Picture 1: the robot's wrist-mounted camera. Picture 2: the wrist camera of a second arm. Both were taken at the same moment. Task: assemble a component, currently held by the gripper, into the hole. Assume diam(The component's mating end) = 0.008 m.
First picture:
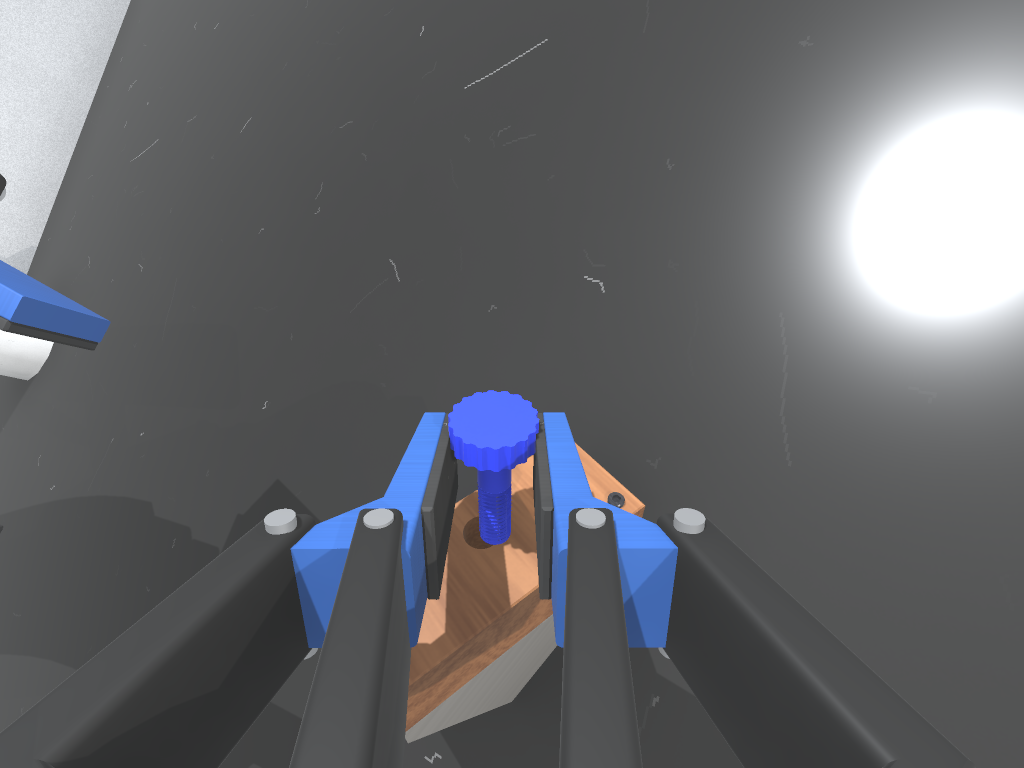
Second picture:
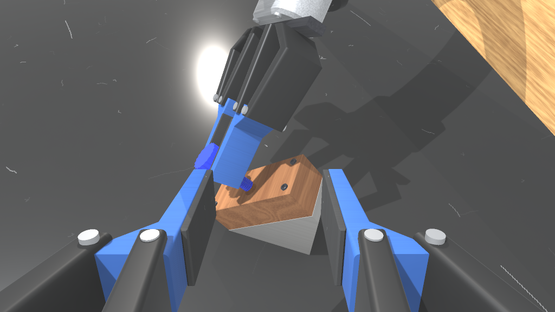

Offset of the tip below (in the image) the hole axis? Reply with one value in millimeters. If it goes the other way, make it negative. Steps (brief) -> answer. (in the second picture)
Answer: Tip at (248, 186), hole at (250, 189)
Gap along the axis ≈ 0.6 mm
Pushed straight in, it lands at (249, 187)
Its miss has a component of 0.9 px up in the image
Scale that way ≈ 1.52 px/mm
Offset = 0.9 / 1.52 = 0.6 mm
So: -0.6
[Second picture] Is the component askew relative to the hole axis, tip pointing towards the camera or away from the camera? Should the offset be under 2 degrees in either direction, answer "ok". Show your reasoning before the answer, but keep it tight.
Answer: Tip at (248, 186)
30 mm back along its center line: (213, 162)
If it were straight, that would be at (218, 157)
The difference has a component of 0.3 px away from the camera
At about 0.59 px/mm, that's 0.3 / 0.59 = 0.5 mm
Its rear end leans asin(0.5 / 30) = 1° that way, so its tip points towards the camera
So: ok
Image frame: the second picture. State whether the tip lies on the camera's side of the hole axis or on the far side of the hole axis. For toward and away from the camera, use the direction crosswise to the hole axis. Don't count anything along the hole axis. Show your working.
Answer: The second picture: tip at (248, 186), hole at (250, 189)
The first picture: tip at (495, 532), hole at (481, 532)
Let g be the gap along the axis, d the offset away from the second picture's camera, and s the offset downward in the second picture
s ≈ -0.6 mm
In the second picture it looks 2.2 mm out along the axis: 0.88 g + 0.48 d = 2.2
In the first picture it looks 3.3 mm across the axis (right is positive): 1.0 d + 0.09 s = 3.3
Solving: g = 0.7 mm, d = 3.4 mm
So: Far side
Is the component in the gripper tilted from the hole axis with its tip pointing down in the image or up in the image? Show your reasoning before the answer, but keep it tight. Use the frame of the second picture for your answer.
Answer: Tip at (248, 186)
30 mm back along its center line: (213, 162)
If it were straight, that would be at (218, 157)
The difference has a component of 6.2 px down in the image
At about 1.61 px/mm, that's 6.2 / 1.61 = 3.9 mm
Its rear end leans asin(3.9 / 30) = 7° that way, so its tip points up in the image
So: Up
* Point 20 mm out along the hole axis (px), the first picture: (478, 485)
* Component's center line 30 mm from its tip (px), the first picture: (494, 444)
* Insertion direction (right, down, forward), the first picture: [0.00, 0.72, 0.70]
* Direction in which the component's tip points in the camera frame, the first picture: [-0.01, 0.80, 0.60]
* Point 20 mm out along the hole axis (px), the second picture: (230, 170)
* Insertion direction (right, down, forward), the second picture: [0.60, 0.65, 0.46]
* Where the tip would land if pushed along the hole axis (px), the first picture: (495, 534)
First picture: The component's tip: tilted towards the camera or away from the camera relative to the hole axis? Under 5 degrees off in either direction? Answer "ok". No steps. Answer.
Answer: Towards
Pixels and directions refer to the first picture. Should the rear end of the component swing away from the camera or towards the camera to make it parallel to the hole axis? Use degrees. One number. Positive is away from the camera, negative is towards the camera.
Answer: -7
